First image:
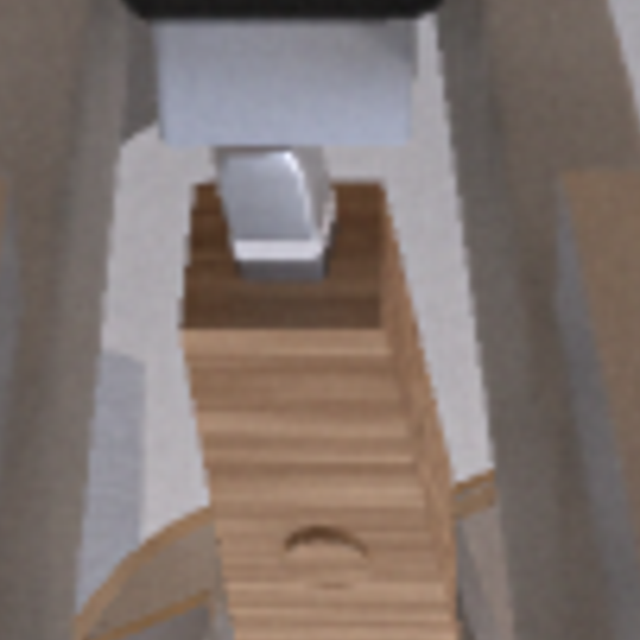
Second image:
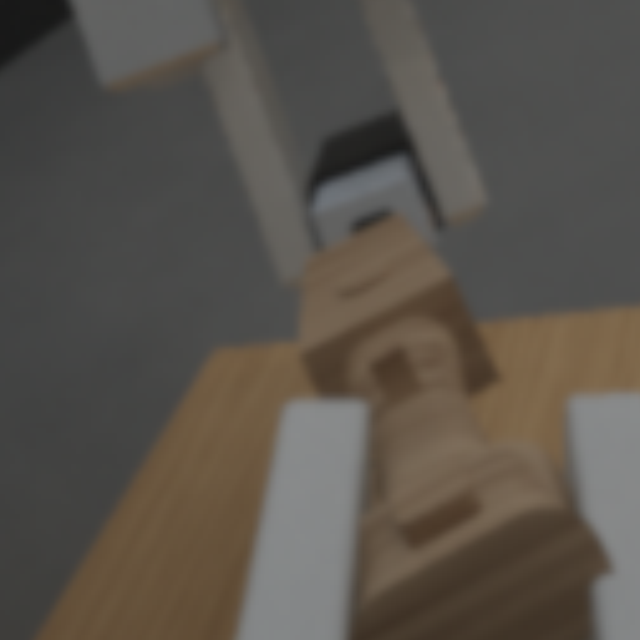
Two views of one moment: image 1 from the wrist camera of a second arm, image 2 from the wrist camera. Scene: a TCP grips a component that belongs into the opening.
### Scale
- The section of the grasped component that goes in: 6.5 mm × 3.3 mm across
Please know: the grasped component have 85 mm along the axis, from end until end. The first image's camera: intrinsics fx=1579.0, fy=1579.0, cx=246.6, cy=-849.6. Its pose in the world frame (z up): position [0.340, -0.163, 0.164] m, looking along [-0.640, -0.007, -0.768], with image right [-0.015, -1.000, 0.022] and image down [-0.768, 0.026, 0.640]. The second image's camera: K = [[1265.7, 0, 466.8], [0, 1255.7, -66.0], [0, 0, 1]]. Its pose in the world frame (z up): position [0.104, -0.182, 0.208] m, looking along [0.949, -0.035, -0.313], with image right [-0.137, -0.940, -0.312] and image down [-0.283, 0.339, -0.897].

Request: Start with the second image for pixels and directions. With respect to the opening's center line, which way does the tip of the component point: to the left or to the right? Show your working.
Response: Tip at (361, 246)
50 mm back along its center line: (408, 389)
If it were straight, that would be at (340, 420)
The difference has a component of 64.9 px to the right
At about 12.33 px/mm, that's 64.9 / 12.33 = 5.3 mm
Its rear end leans asin(5.3 / 50) = 6° that way, so its tip points to the left
Answer: Left
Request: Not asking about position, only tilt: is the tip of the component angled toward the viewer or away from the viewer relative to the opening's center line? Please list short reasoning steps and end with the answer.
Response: Tip at (361, 246)
50 mm back along its center line: (408, 389)
If it were straight, that would be at (340, 420)
The difference has a component of 34.3 px toward the viewer
At about 12.08 px/mm, that's 34.3 / 12.08 = 2.8 mm
Its rear end leans asin(2.8 / 50) = 3° that way, so its tip points away from the viewer
Answer: Away
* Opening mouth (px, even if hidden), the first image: (283, 60)
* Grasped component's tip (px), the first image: (258, 132)
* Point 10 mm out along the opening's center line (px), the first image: (285, 176)
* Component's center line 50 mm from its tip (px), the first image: (357, 598)
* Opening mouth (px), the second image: (374, 228)
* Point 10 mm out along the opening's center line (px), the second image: (372, 251)
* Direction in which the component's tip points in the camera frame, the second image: [-0.16, 0.01, 0.99]
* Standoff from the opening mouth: 6.0 mm
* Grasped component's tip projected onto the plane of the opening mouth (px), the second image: (362, 232)
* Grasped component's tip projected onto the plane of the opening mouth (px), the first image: (257, 61)
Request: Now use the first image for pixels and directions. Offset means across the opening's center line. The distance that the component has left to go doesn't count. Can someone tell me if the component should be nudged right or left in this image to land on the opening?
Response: It should be nudged right.
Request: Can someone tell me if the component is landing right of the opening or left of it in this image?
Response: It's landing left of it.
